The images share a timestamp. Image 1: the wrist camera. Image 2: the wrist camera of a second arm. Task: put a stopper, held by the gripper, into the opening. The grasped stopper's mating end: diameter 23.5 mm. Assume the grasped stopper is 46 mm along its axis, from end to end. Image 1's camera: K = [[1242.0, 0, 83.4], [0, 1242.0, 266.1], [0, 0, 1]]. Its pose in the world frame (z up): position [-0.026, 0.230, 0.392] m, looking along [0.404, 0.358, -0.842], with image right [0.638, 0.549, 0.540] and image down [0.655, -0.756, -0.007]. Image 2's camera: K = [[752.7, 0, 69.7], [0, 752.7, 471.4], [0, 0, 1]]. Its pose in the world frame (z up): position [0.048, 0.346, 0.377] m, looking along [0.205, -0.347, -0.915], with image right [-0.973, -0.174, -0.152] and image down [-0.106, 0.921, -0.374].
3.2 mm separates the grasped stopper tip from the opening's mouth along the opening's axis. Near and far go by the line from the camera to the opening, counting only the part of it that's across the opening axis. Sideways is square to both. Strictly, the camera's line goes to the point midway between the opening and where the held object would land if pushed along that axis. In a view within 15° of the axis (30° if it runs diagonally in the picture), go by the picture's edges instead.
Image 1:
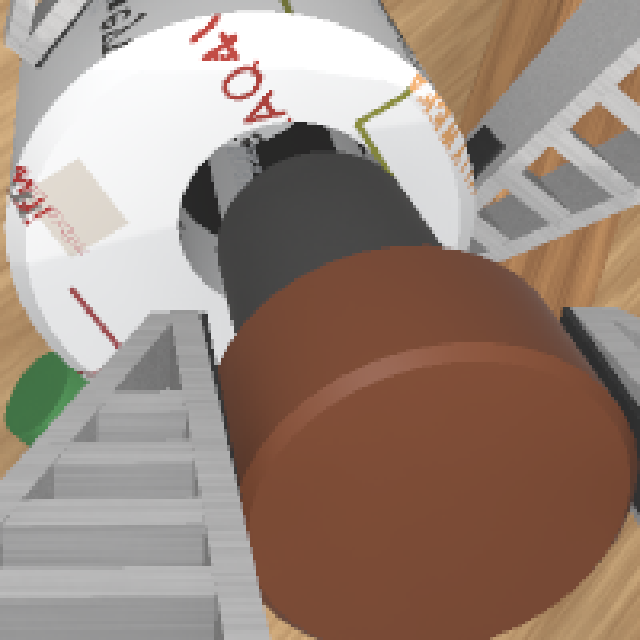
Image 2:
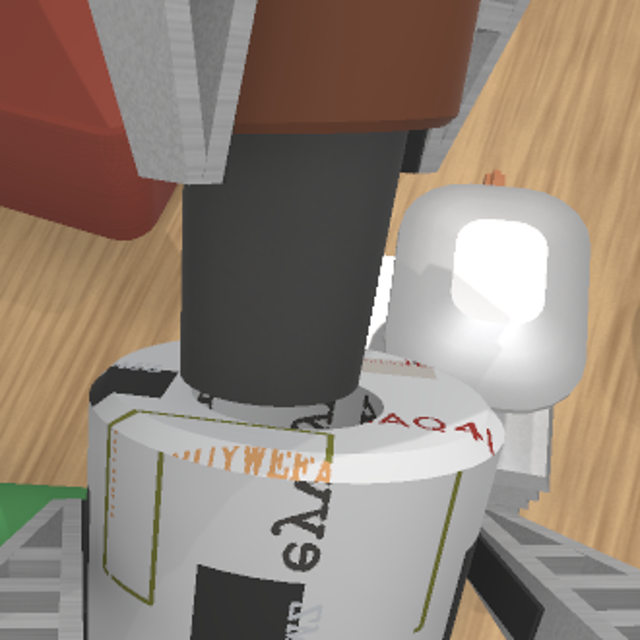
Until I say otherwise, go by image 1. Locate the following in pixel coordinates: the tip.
(315,241)
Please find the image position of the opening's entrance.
(285,219)
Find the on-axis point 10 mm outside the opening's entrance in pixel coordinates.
(298,265)
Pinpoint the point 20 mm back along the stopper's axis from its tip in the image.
(359,341)
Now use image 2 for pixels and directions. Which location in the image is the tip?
(267,374)
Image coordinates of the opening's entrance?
(285,395)
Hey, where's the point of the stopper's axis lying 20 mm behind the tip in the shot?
(284,210)
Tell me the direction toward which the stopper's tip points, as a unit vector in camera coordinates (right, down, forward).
[0.02, 0.89, 0.45]
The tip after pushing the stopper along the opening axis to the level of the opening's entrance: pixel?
(264,397)
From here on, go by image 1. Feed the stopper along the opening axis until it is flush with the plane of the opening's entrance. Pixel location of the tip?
(310,227)
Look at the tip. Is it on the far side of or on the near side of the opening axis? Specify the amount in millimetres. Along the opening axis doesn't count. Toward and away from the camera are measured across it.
2.0 mm to the far side
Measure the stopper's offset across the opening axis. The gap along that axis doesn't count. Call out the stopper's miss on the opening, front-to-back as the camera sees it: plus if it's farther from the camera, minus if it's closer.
+2.0 mm
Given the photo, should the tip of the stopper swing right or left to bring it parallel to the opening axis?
Right
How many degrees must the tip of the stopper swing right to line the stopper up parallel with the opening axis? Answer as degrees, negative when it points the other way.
2.9
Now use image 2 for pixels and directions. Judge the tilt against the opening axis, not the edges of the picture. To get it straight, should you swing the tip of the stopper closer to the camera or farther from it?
closer
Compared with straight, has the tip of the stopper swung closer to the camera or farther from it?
farther
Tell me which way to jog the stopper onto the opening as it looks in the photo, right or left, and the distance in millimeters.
Right, 2.6 millimeters
